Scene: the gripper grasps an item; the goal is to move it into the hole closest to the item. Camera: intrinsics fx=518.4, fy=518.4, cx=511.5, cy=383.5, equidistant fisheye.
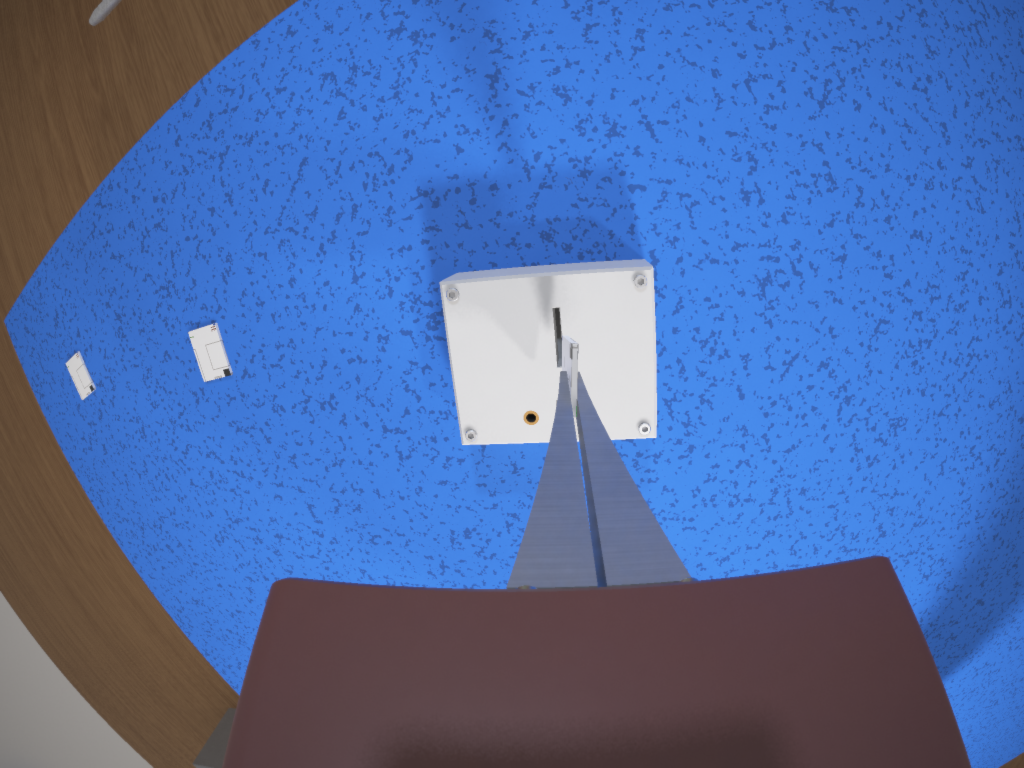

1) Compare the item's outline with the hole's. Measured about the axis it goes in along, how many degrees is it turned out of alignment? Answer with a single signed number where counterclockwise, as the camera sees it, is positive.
-5.1 degrees
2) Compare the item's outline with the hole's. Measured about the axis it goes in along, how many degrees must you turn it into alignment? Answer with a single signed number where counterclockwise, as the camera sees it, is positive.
+5.1 degrees
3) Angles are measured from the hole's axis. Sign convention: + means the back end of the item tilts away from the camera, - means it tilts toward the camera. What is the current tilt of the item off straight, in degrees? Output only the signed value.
-10.3
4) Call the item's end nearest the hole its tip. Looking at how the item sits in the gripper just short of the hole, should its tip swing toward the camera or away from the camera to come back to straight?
Its tip should swing 10.3° toward the camera.
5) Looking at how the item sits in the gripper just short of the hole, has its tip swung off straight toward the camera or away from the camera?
Its tip has swung 10.3° away from the camera.
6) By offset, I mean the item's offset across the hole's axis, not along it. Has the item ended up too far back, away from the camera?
Yes
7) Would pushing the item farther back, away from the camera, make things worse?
Yes
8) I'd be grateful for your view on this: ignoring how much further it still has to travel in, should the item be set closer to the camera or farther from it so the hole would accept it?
closer
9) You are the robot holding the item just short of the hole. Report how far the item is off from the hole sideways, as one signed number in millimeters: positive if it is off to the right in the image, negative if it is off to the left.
+4.5 mm
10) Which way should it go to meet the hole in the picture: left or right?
Left
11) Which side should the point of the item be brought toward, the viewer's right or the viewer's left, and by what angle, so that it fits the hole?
The viewer's right, 6.5°
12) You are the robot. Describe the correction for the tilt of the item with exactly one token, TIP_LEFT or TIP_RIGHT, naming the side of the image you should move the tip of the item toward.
TIP_RIGHT
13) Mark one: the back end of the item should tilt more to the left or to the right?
left
